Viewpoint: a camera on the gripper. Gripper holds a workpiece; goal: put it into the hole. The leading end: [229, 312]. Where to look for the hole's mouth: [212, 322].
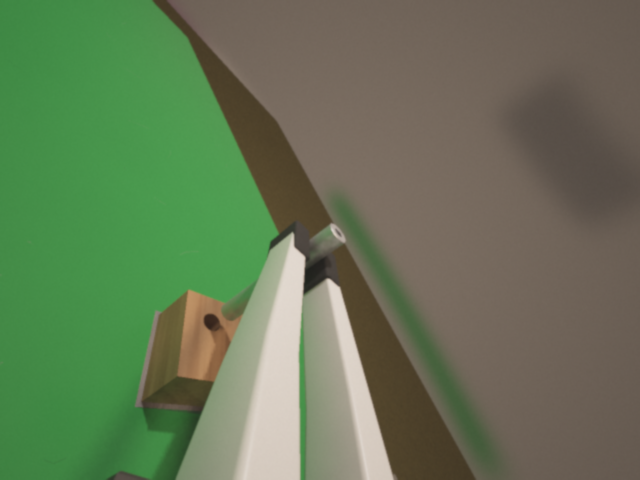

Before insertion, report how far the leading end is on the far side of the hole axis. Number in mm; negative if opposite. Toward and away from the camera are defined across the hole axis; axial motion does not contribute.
0.8
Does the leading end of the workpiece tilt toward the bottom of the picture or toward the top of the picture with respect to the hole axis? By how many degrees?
up, 1°
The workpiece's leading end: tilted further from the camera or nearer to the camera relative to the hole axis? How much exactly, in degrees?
further, 2°
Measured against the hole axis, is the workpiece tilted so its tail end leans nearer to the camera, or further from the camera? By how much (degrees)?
nearer, 2°
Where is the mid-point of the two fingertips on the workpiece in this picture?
[303, 249]
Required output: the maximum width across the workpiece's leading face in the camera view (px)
19 px
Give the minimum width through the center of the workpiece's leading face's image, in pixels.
14 px
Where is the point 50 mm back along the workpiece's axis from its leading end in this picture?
[288, 269]
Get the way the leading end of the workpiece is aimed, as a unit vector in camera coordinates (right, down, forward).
[-0.75, 0.56, 0.35]
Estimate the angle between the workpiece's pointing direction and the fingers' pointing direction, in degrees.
87°
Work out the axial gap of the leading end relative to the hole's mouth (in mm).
14.3 mm
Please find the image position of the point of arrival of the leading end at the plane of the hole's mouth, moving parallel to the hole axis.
[214, 323]
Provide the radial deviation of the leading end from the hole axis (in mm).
1.7 mm
